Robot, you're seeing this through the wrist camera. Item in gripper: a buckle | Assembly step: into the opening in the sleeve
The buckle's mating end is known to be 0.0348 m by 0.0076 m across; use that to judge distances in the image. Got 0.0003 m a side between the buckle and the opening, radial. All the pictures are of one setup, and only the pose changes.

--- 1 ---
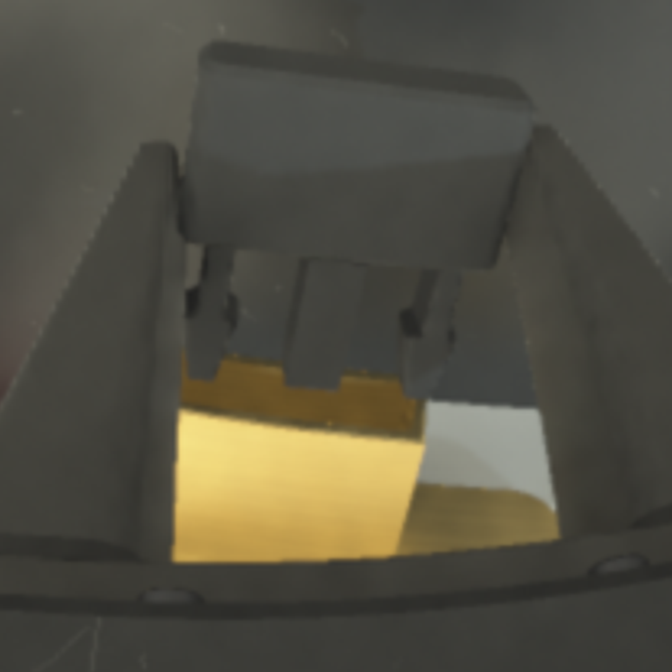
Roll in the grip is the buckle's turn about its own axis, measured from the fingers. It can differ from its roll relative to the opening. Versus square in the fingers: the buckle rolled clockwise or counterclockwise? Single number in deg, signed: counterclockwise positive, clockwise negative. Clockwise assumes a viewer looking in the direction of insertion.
2.2

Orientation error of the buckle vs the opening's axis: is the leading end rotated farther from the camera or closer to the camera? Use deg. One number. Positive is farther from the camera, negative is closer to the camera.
-17.6

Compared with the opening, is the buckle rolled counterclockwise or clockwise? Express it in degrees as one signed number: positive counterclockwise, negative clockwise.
9.8
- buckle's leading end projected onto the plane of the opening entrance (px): (306, 400)
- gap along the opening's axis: 6 mm

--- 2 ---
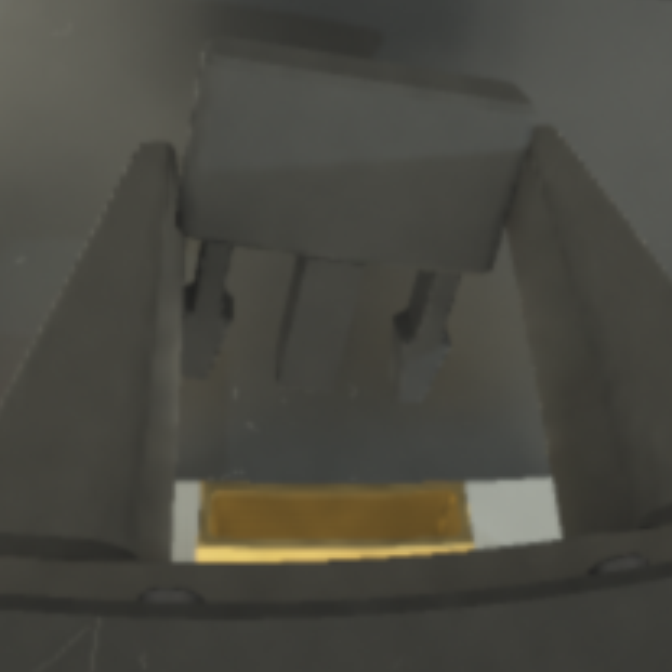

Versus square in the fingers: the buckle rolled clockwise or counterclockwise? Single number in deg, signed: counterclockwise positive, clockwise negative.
2.8

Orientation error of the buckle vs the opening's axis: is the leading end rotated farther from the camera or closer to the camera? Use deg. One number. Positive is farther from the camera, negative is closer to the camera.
-16.8

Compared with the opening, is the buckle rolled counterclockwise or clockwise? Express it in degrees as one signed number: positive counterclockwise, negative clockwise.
0.7
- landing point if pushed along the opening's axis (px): (290, 470)
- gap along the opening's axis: 23 mm

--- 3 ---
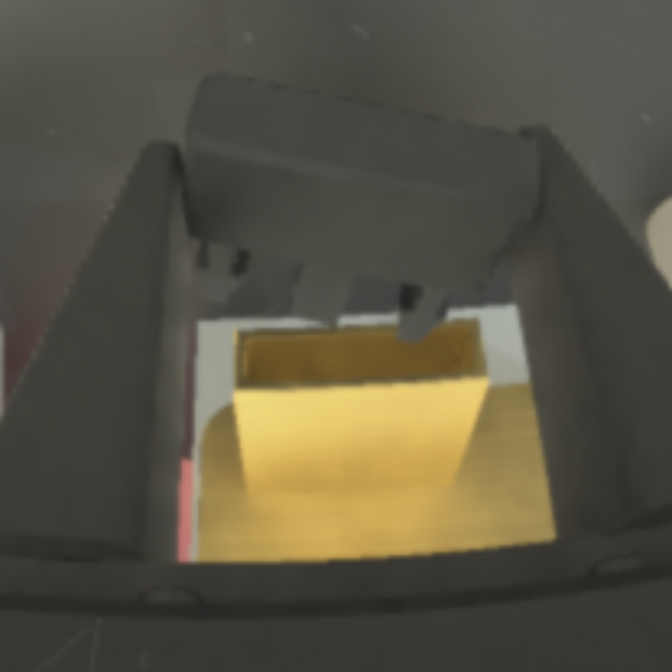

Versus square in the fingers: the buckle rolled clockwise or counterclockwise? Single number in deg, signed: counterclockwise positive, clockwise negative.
-12.3

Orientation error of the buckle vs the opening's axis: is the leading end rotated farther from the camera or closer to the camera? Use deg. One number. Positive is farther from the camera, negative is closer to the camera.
7.3

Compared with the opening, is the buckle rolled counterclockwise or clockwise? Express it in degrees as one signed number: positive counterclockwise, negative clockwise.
-11.8
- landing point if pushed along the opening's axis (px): (315, 345)
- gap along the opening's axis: 14 mm

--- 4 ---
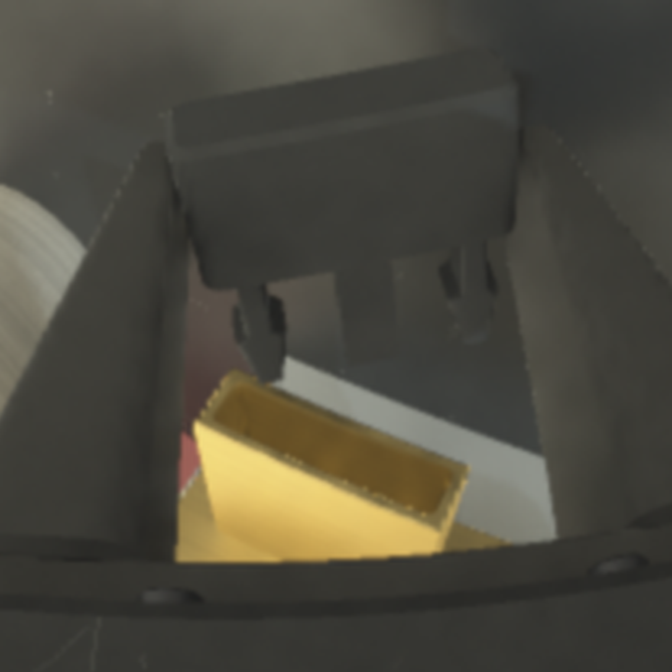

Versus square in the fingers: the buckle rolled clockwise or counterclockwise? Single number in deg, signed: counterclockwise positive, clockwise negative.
5.5

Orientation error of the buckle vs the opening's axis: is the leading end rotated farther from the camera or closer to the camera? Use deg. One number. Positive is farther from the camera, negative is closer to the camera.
-7.6

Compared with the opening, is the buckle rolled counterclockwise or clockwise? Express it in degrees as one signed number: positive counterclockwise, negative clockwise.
35.1
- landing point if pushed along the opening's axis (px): (365, 391)
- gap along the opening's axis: 14 mm

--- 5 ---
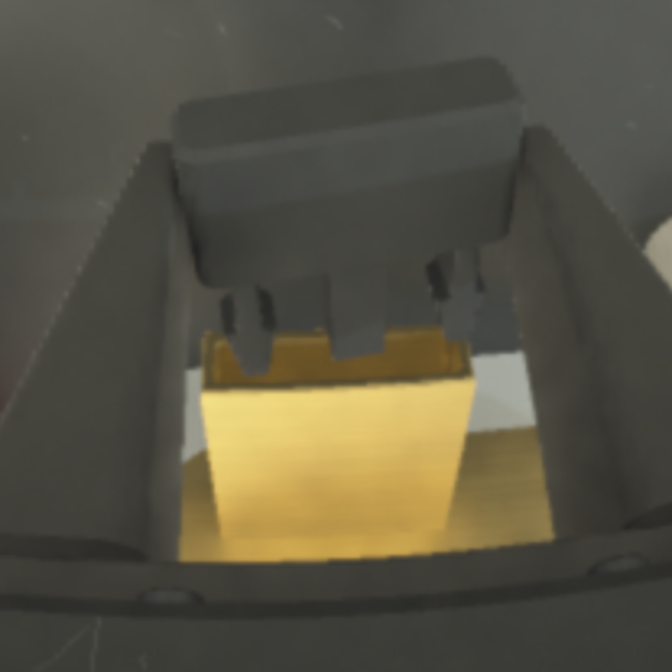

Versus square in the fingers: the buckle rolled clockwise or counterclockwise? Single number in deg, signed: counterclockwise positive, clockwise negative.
7.1

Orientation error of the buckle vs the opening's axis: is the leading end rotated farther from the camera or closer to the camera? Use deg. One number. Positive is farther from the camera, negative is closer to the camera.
2.5

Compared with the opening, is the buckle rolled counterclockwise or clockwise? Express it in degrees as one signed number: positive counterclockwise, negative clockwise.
7.1
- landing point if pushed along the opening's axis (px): (352, 365)
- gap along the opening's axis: 6 mm

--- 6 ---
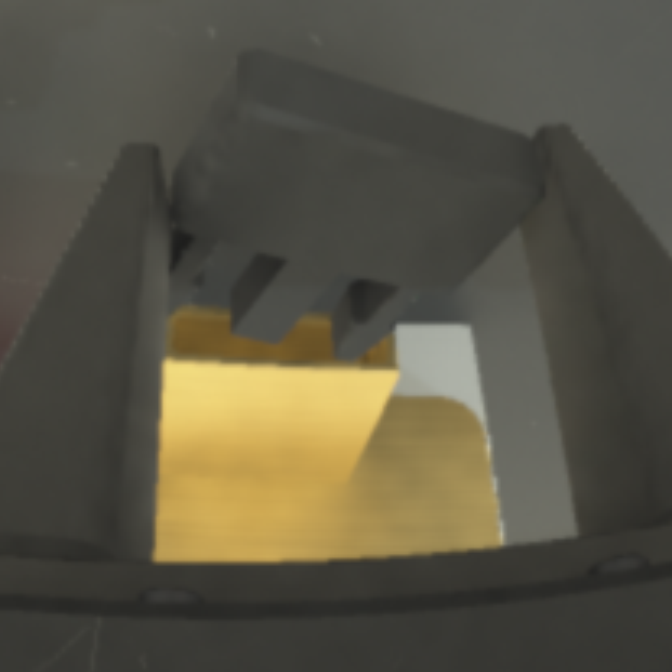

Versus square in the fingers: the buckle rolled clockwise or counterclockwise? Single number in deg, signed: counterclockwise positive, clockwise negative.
-0.1

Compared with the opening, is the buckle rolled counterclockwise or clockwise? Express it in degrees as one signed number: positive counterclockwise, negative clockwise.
0.0
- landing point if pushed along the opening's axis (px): (236, 395)
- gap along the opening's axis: 22 mm
